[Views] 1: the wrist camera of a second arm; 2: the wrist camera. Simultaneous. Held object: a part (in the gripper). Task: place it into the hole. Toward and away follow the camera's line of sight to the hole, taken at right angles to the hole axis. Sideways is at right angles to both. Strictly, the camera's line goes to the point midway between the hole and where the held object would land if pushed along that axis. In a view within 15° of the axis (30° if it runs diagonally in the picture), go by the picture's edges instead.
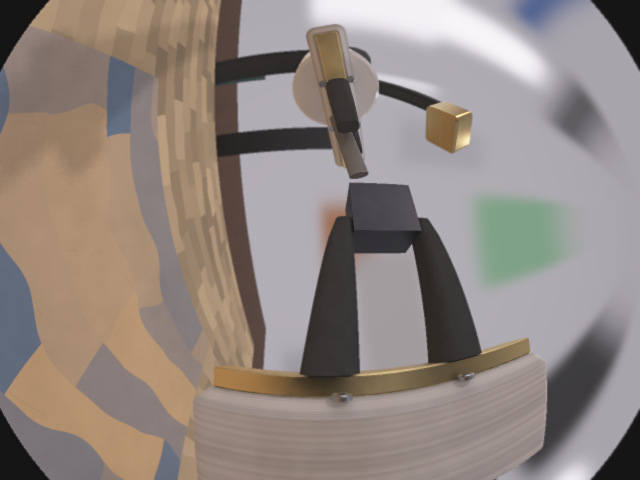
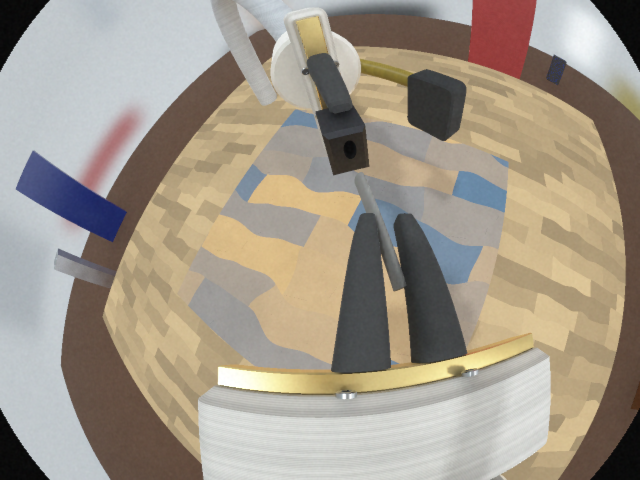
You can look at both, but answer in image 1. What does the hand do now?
Tilt the part's back end 8 degrees to the right and 6 degrees away from the viewer, pivoting on its tip. Turn it 11 degrees anticlockwise, as seen from its back end. Shift the part 7.3 mm to the right and 2.7 mm away from the viewer. Then guide it straight in.
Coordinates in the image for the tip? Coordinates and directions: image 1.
(359, 175)
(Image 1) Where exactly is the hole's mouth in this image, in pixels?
(380, 193)
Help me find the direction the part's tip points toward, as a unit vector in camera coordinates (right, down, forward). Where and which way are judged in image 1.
[0.16, 0.89, -0.43]
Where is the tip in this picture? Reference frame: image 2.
(359, 178)
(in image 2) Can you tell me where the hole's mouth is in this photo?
(350, 149)
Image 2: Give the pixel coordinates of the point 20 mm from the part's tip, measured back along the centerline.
(376, 222)
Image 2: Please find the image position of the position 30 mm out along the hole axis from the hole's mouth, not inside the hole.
(372, 207)
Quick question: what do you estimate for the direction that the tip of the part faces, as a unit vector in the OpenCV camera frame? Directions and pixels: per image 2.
[-0.24, -0.90, 0.37]
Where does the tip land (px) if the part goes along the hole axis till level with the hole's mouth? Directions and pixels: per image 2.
(353, 163)
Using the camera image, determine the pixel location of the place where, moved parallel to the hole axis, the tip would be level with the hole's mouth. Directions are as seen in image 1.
(361, 192)
